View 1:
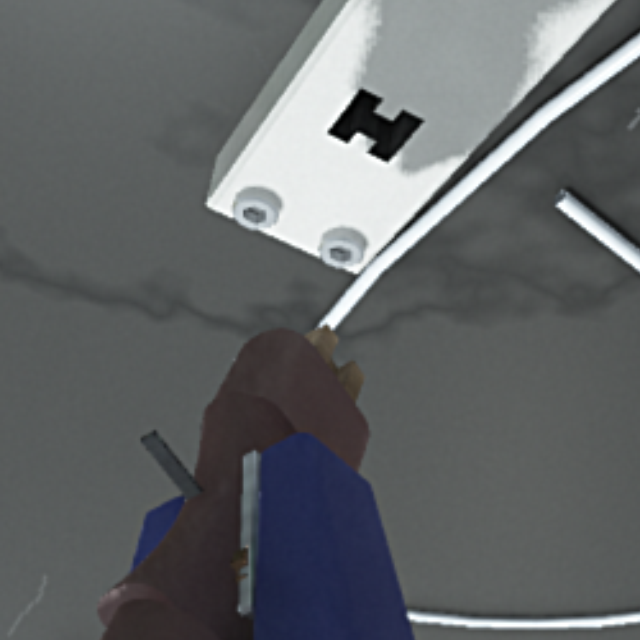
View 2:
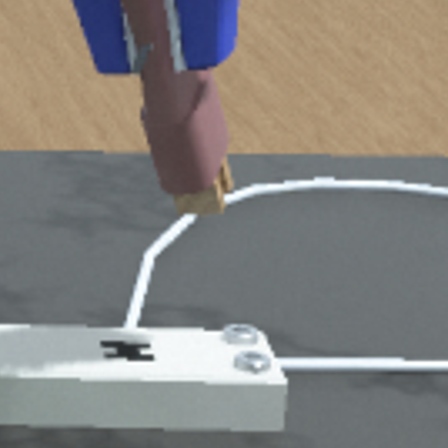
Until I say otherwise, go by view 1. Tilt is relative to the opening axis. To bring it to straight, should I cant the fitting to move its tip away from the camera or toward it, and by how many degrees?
Tip toward the camera, 25°

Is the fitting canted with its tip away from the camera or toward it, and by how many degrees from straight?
Tip away from the camera, 25°

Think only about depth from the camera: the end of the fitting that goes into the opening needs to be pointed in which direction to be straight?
Toward the camera

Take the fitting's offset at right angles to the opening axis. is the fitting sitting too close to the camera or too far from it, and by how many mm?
too far from the camera, 13 mm

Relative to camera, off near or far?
Far

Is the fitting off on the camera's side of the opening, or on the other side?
the other side

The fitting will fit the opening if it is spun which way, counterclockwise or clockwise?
counterclockwise

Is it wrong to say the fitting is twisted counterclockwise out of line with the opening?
Yes

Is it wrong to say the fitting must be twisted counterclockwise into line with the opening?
No

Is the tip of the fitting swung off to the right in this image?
Yes.

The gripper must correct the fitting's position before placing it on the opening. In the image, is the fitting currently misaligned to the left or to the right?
To the left

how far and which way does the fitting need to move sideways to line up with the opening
2 mm right
